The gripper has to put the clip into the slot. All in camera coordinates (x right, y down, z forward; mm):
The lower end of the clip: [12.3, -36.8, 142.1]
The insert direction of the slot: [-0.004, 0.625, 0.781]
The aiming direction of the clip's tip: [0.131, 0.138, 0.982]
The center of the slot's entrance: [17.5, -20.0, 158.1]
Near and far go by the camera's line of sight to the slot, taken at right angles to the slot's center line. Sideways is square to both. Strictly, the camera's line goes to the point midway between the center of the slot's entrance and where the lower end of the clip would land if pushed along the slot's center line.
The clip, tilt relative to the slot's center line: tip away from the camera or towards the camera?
Away
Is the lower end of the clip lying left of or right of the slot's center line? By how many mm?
5.7 mm left
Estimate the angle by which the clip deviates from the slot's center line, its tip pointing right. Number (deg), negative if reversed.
3.8
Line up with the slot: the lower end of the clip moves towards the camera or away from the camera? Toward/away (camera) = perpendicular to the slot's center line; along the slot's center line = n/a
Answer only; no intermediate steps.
Towards
